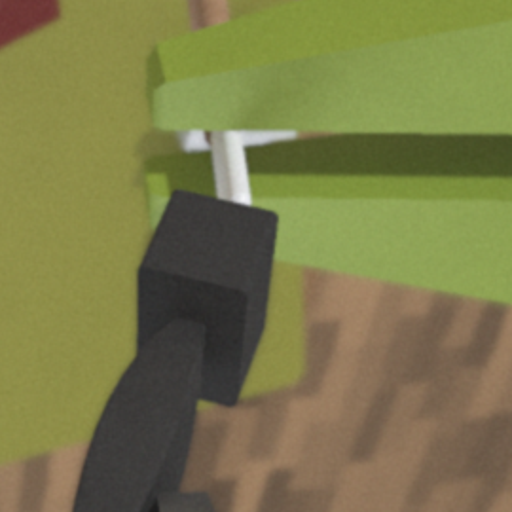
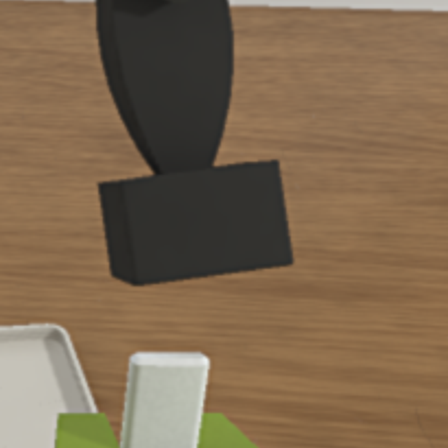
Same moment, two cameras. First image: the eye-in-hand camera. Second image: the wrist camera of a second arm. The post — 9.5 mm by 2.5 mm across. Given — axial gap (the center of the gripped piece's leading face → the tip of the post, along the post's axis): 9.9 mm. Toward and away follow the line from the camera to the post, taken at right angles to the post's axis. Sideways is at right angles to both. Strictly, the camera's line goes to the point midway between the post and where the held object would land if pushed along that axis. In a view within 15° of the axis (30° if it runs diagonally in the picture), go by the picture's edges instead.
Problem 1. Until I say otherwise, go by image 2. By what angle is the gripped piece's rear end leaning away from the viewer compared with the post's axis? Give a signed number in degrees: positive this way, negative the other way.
16
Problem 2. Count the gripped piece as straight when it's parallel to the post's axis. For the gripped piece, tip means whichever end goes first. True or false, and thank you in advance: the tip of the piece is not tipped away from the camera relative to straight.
True
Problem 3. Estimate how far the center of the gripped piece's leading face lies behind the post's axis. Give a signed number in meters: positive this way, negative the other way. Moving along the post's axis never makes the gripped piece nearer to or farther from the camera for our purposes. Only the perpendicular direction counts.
0.0039
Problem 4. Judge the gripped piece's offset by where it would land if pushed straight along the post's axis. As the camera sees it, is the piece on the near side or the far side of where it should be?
the far side
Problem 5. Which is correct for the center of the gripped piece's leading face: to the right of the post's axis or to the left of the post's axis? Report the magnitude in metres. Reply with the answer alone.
Right, 0.0019 m
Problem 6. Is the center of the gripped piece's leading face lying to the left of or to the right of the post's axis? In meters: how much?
Right, 0.0019 m
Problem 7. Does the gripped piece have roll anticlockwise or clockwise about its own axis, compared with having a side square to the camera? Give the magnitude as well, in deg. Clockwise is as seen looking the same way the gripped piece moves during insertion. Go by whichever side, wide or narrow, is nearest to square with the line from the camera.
Anticlockwise, 17°
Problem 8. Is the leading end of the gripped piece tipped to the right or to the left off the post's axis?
Right
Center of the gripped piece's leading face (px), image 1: [221, 261]
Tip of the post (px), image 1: [238, 231]
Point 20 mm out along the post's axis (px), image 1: [253, 342]
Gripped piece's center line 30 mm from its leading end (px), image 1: [136, 468]
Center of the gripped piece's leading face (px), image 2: [197, 271]
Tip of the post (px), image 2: [170, 355]
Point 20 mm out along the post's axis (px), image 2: [189, 202]
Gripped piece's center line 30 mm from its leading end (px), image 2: [162, 27]
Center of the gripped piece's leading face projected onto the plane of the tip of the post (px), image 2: [188, 343]
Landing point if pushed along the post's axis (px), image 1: [214, 208]
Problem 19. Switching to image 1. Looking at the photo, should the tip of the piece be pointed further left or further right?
It should be pointed further left.
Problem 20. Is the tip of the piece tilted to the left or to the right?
The tip is tilted to the right.
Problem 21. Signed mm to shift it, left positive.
-2.3 mm
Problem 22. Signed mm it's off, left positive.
2.3 mm
